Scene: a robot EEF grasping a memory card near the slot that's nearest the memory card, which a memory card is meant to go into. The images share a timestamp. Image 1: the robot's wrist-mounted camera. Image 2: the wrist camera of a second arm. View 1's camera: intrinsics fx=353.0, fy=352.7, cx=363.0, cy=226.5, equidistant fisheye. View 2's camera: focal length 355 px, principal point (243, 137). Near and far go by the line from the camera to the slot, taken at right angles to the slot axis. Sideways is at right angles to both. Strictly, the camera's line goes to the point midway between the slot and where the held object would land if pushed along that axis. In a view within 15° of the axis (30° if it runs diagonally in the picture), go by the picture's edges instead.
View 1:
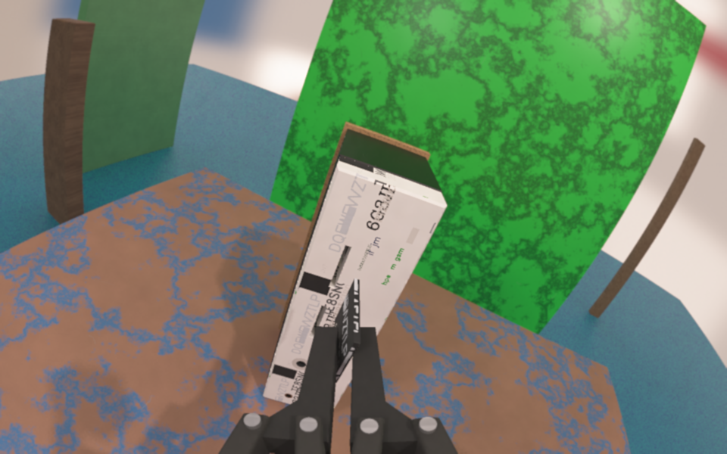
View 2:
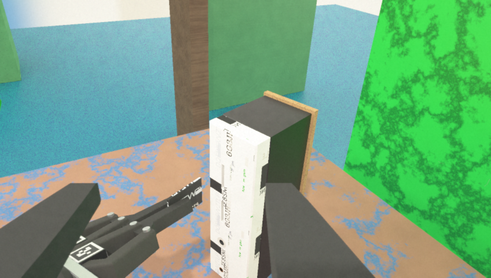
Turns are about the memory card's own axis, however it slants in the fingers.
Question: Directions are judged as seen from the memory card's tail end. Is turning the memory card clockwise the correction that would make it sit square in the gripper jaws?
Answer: no
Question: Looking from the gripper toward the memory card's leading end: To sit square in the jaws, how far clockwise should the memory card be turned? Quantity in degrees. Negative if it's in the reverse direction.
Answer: -21
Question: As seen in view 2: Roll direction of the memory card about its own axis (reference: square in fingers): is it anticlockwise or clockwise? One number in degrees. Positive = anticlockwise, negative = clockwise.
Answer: -21
